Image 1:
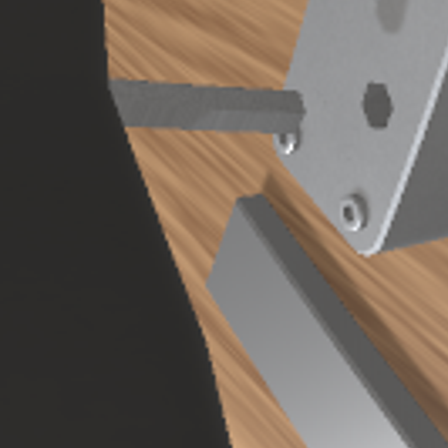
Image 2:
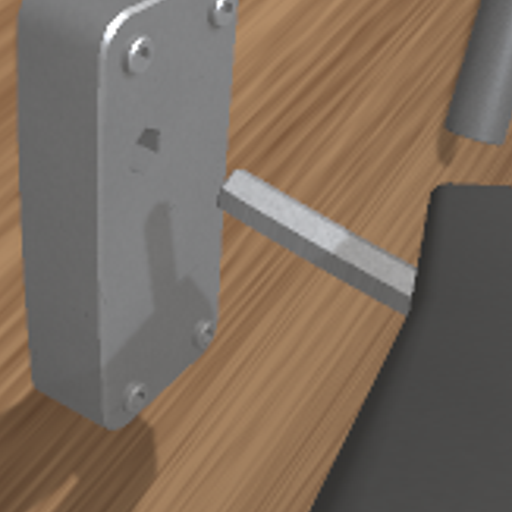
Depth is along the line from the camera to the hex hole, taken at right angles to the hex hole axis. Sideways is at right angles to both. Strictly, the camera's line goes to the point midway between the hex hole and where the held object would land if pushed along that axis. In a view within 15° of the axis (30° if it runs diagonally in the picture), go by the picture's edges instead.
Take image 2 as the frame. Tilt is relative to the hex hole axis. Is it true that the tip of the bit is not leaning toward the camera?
No

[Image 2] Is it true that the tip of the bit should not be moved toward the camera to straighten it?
Yes

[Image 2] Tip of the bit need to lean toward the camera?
No

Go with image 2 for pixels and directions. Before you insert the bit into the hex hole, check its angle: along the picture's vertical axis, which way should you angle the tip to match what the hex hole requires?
Down

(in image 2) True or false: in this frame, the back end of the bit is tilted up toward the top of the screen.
False

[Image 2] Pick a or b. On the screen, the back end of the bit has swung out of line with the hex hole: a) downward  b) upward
a

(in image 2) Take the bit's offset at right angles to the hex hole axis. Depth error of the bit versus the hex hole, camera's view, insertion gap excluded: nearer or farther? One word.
farther

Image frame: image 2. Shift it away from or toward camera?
Toward
